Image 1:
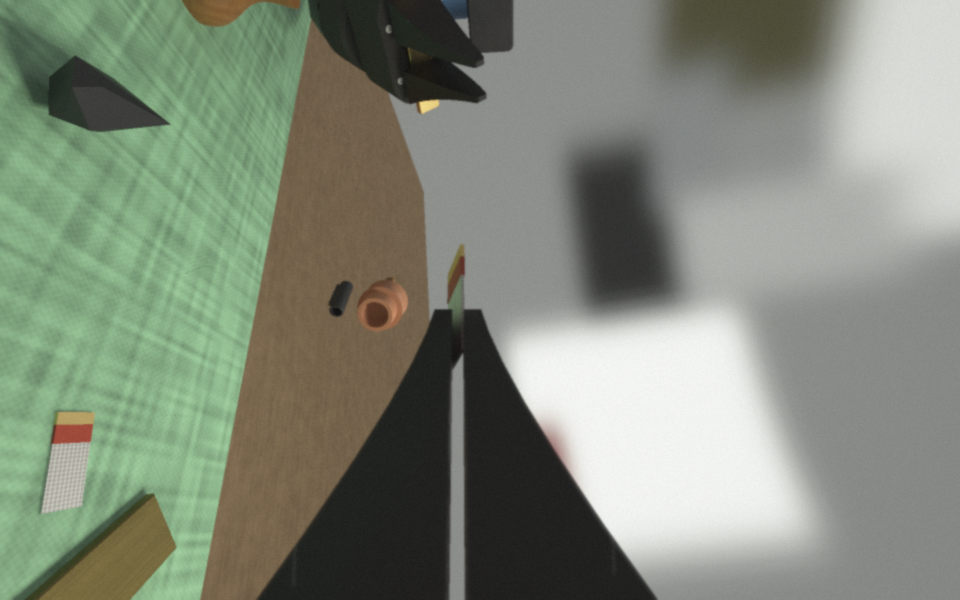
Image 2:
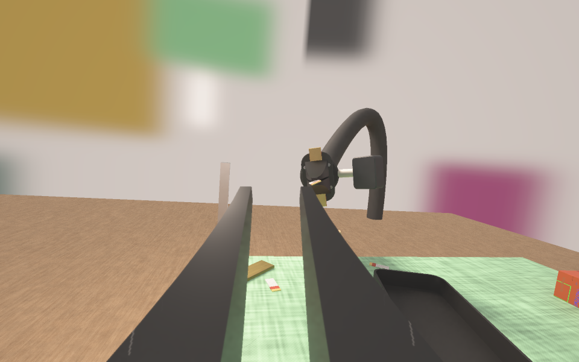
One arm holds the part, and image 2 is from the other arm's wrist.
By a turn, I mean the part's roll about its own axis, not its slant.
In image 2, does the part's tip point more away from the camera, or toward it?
Toward
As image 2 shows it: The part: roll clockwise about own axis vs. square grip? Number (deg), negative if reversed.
-16
